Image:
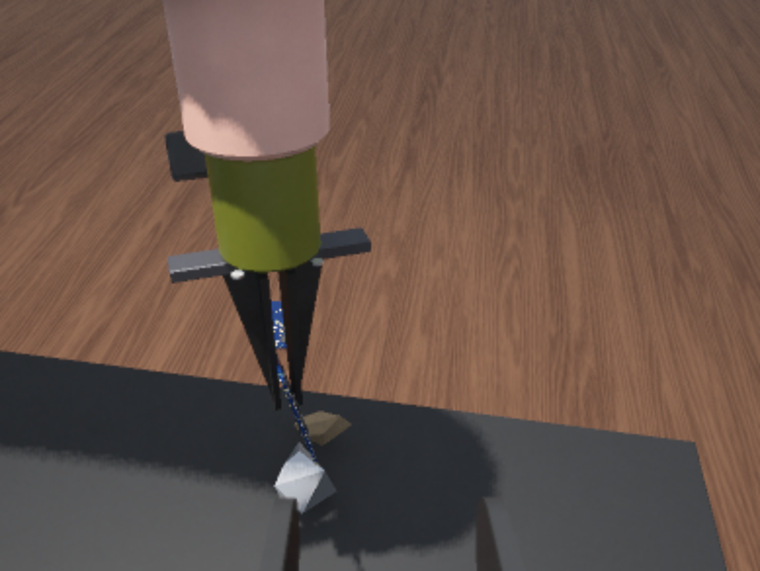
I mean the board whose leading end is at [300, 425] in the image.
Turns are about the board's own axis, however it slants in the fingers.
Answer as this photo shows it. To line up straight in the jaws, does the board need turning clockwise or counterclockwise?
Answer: clockwise

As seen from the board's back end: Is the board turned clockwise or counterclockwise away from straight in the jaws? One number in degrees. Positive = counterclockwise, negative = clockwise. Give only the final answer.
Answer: -12

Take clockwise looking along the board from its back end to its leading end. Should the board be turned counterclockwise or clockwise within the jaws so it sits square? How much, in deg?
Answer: 12° counterclockwise

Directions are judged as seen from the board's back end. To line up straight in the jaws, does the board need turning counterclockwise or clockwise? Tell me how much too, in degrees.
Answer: 12° counterclockwise

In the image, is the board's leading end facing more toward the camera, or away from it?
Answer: toward
